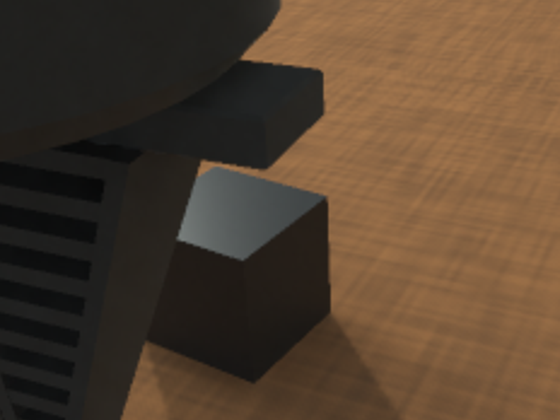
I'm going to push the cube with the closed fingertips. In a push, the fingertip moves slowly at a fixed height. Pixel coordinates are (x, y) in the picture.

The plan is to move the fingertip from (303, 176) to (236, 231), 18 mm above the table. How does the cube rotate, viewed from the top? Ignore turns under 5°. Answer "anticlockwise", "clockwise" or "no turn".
anticlockwise

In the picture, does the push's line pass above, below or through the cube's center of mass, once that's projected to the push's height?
Above it

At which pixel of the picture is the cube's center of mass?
(234, 269)

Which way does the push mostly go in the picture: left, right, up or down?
left
